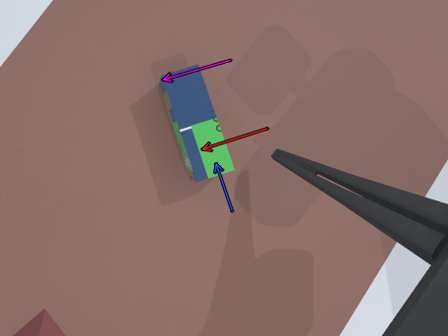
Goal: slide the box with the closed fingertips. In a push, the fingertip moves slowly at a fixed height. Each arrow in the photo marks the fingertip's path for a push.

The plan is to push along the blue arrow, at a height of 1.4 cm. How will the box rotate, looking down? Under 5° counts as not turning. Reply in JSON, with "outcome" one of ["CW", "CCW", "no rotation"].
{"outcome": "no rotation"}
